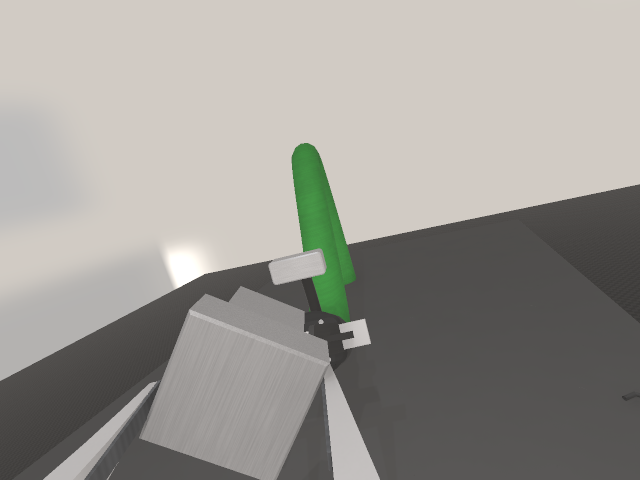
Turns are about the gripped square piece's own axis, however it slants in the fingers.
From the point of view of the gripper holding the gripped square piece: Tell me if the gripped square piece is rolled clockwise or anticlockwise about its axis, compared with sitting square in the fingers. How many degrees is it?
Clockwise, 29.0°
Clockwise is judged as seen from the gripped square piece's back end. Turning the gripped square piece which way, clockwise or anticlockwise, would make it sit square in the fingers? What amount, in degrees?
Anticlockwise, 29.0°
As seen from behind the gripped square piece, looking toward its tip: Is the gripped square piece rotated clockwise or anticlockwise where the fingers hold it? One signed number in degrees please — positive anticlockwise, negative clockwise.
-29.0
